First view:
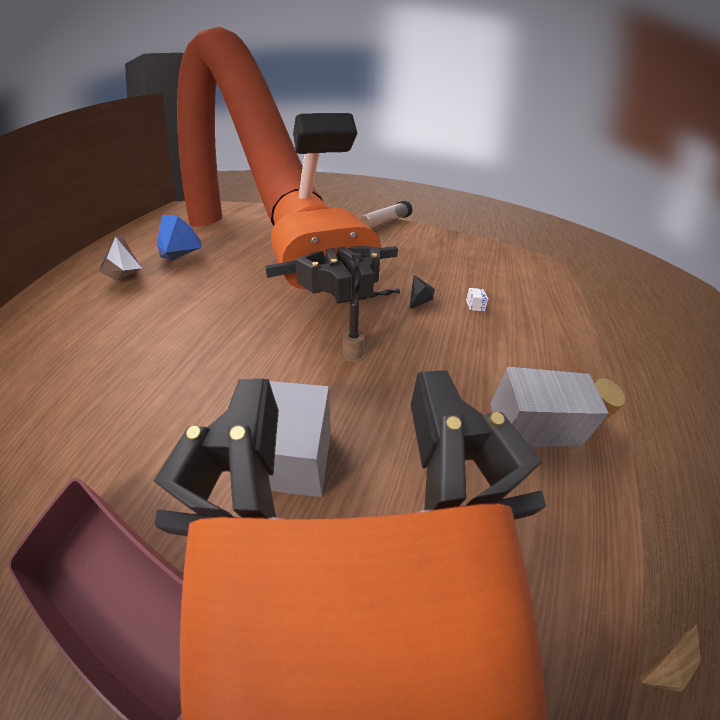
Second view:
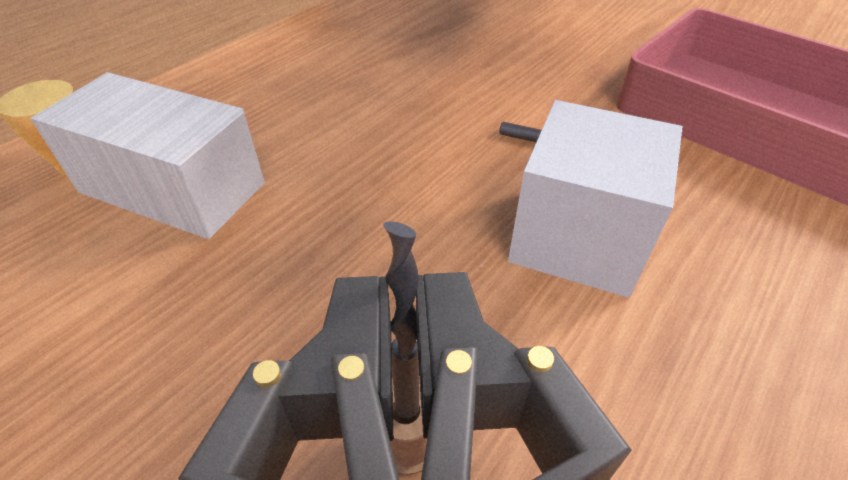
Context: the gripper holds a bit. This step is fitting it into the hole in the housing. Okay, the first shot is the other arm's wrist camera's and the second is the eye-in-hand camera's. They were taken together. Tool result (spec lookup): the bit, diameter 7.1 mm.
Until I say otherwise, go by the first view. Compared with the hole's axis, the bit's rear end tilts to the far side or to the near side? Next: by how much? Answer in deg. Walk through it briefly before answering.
Lower end at (353, 335)
50 mm back along its center line: (355, 284)
If it were straight, that would be at (355, 284)
The difference has a component of 0.2 px to the near side
At about 0.66 px/mm, that's 0.2 / 0.66 = 0.3 mm
Its rear end leans asin(0.3 / 50) = 0° that way
Answer: 0 deg
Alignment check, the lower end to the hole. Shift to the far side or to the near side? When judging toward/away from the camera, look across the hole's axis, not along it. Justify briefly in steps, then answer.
The first view: lower end at (353, 335), hole at (353, 335)
The second view: lower end at (407, 407), hole at (405, 410)
Let g be the gap along the axis, d the offset away from the first view's camera, and s the offset to the right in the first view
s ≈ -0.2 mm
In the first view it looks -0.3 mm out along the axis: 0.78 g + 0.63 d = -0.3
In the second view it looks 0.7 mm out along the axis: 0.42 g - 0.83 d + 0.37 s = 0.7
Solving: g = 0.3 mm, d = -0.8 mm
Answer: far side
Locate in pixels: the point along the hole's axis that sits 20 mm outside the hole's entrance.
(354, 316)
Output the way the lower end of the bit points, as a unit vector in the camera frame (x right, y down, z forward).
[-0.03, 0.74, 0.67]
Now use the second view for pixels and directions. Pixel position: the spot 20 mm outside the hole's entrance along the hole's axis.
(403, 376)
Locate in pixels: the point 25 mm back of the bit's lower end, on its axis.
(405, 364)
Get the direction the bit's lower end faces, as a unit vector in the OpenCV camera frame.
[0.00, 0.69, 0.73]
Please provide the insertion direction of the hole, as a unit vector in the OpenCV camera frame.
[0.00, 0.68, 0.73]
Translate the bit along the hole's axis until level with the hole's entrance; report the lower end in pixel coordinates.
(407, 407)
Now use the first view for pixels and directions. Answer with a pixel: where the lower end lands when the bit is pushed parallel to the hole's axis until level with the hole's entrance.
(353, 336)
